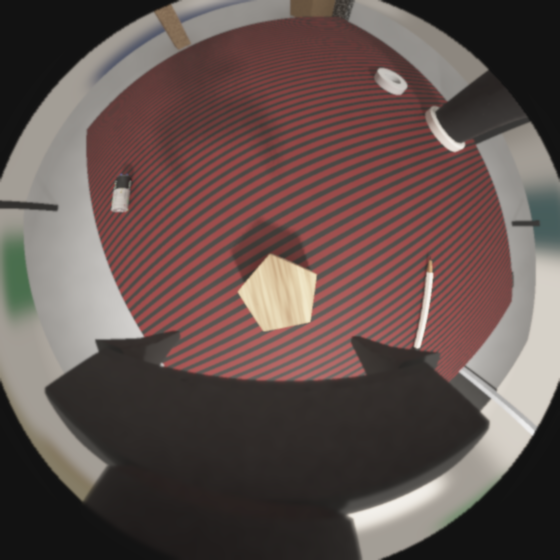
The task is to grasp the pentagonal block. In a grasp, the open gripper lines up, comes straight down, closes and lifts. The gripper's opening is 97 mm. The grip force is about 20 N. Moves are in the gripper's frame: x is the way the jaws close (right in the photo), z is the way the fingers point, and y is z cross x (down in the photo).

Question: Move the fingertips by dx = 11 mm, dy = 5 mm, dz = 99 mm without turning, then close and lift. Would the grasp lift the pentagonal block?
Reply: Yes
